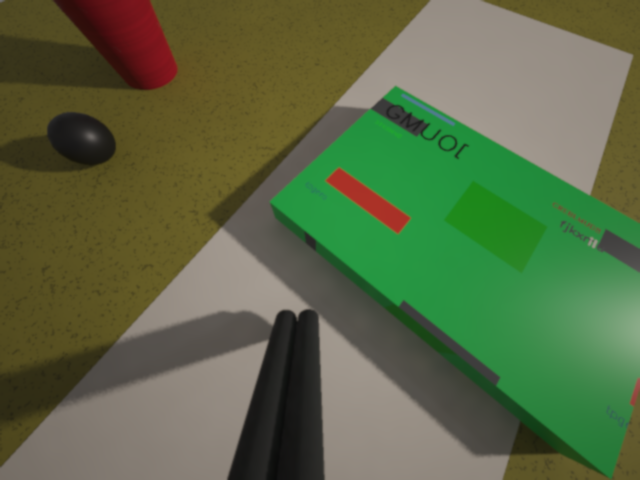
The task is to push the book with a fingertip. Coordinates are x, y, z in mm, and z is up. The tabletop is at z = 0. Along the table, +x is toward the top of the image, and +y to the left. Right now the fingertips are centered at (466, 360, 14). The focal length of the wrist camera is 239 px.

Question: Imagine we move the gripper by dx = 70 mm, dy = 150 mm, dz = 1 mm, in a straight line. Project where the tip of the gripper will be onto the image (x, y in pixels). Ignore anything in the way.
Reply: (67, 207)

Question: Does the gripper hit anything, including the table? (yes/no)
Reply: no

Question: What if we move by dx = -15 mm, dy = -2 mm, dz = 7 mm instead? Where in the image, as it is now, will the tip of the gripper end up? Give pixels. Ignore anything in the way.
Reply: (299, 353)
